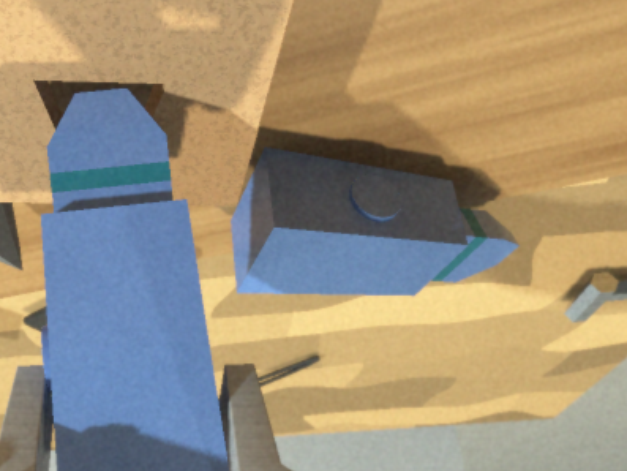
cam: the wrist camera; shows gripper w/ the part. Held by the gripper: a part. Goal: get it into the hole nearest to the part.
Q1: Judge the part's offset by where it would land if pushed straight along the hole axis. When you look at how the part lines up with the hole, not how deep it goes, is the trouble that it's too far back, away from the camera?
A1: No
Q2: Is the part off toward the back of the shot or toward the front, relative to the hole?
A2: Toward the front
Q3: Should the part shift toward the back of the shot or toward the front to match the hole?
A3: Toward the back
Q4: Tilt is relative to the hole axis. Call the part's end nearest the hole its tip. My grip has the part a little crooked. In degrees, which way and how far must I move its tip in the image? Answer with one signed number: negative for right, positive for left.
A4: -7°
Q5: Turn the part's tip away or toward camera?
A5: away
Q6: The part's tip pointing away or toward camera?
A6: toward
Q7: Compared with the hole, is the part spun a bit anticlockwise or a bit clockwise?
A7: anticlockwise
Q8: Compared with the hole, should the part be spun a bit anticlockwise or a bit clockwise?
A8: clockwise
